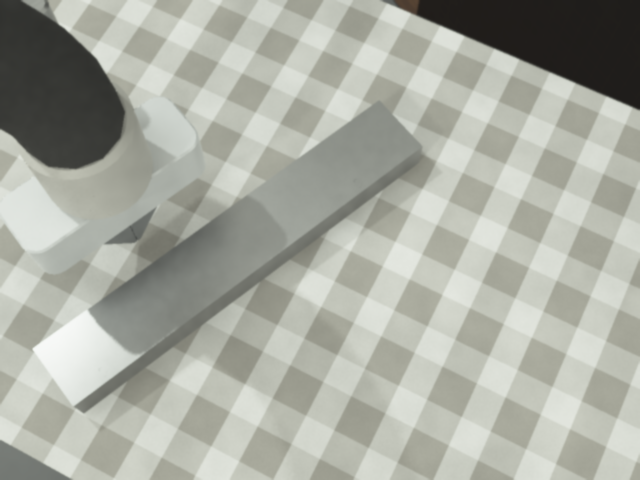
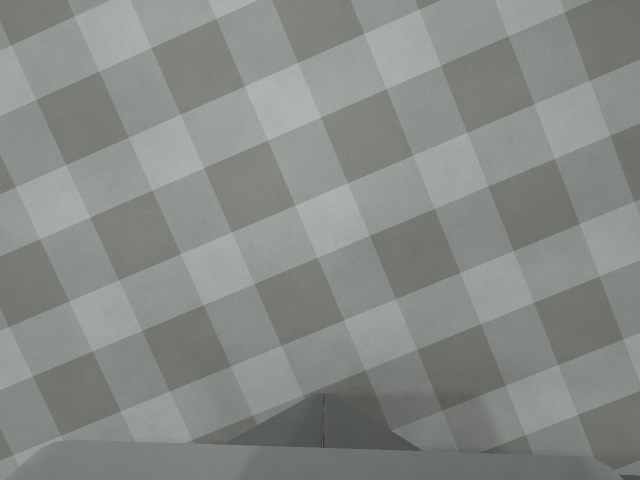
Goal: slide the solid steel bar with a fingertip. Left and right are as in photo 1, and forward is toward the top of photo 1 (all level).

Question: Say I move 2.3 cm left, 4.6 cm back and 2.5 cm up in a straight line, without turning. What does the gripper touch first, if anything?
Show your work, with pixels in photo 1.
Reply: Path of the gripper's tip: (135, 237) to (79, 299)
Height above the table: 0.9 cm to 3.3 cm
Nothing is in the way.
Answer: Nothing
